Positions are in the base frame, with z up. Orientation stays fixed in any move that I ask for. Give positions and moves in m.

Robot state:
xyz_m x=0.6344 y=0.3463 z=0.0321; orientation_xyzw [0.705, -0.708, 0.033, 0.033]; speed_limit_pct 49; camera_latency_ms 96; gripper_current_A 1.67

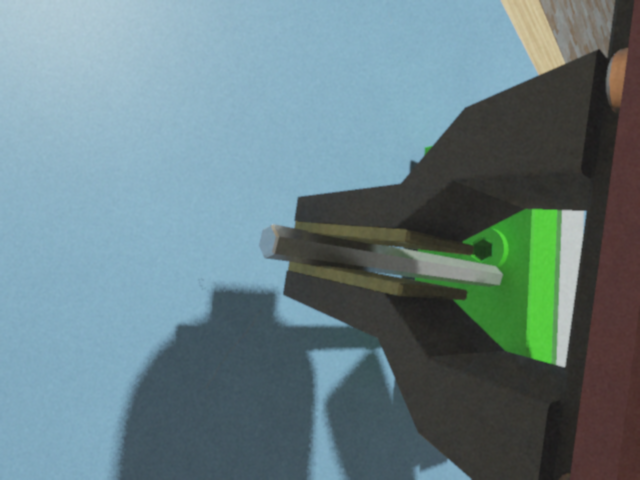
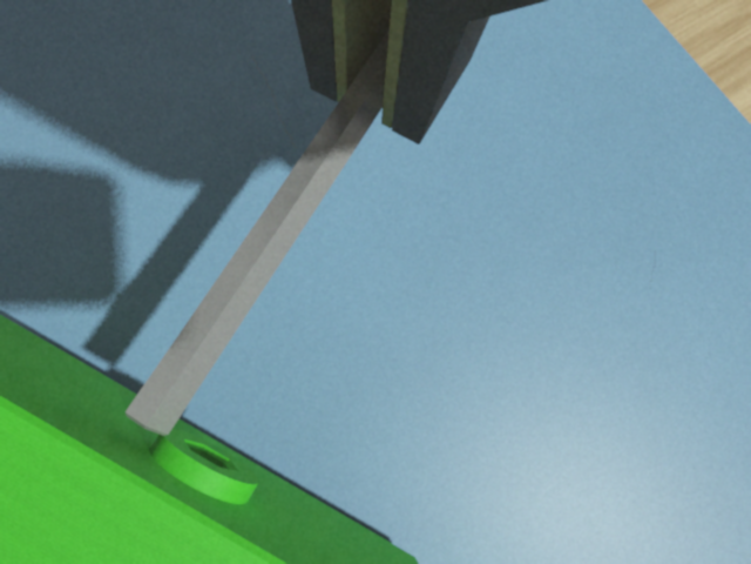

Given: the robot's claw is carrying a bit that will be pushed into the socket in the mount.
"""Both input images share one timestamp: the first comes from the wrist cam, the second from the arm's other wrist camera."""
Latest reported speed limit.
49%

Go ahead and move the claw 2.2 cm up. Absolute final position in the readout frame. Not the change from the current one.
x=0.6344 y=0.3463 z=0.0541
